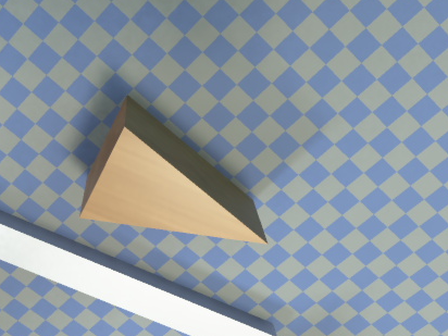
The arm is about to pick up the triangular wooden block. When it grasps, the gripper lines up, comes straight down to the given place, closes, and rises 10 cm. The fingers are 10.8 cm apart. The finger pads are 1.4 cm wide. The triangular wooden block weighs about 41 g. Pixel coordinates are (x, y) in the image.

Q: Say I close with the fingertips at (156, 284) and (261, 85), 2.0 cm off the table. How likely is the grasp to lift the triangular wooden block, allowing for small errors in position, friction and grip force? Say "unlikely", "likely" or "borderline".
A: likely
